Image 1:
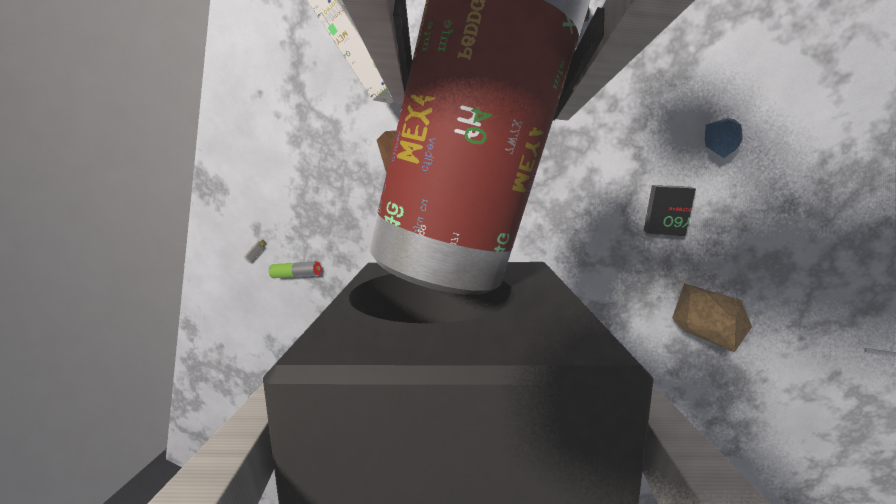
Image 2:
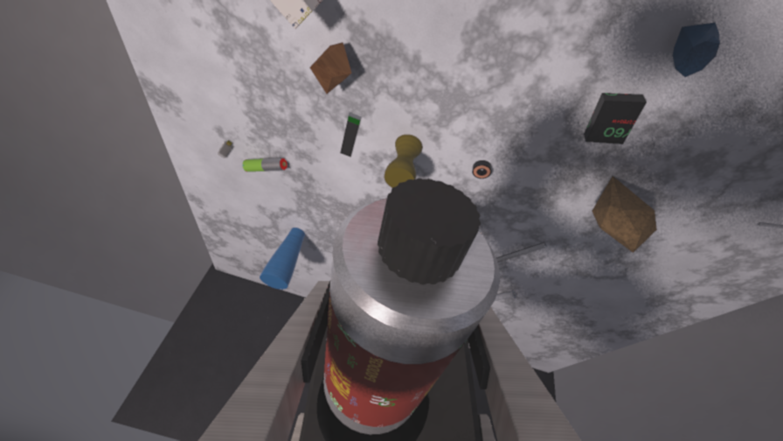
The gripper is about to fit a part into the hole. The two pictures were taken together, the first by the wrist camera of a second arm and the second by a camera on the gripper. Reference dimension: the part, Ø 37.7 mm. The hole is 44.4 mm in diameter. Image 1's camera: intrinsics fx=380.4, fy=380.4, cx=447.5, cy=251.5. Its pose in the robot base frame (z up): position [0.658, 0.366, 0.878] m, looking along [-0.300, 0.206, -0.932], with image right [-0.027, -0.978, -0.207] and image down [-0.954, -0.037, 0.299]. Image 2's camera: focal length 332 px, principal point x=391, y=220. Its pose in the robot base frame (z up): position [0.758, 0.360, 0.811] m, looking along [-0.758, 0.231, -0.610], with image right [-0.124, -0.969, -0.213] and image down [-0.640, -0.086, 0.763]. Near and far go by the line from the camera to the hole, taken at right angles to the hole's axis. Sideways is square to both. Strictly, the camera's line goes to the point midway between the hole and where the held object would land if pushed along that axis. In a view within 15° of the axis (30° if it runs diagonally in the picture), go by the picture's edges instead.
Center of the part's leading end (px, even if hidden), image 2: x=372, y=379
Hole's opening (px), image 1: x=432, y=290
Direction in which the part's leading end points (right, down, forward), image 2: [-0.17, 0.69, 0.70]
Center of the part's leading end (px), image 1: x=434, y=269
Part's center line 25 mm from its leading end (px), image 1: x=458, y=182
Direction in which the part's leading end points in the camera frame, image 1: [-0.26, 0.94, 0.22]
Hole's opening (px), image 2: x=372, y=396
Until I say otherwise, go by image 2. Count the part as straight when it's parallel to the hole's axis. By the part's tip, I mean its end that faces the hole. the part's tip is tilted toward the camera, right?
no
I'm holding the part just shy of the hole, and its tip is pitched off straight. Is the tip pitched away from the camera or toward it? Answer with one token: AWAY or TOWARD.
AWAY
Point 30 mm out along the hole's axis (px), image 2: x=359, y=365
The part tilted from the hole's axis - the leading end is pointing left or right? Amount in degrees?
13.8° left
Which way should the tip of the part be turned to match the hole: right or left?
Right
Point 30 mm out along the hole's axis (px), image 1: x=430, y=178
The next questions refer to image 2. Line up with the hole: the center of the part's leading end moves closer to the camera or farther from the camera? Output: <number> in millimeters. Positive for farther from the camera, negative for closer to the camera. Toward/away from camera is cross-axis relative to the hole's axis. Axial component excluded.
-3.9
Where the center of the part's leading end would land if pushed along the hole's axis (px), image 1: x=434, y=285
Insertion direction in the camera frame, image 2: [0.10, 0.70, 0.70]
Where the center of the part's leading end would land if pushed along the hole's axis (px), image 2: x=374, y=383
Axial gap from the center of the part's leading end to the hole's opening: 4.6 mm
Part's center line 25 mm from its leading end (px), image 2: x=382, y=353
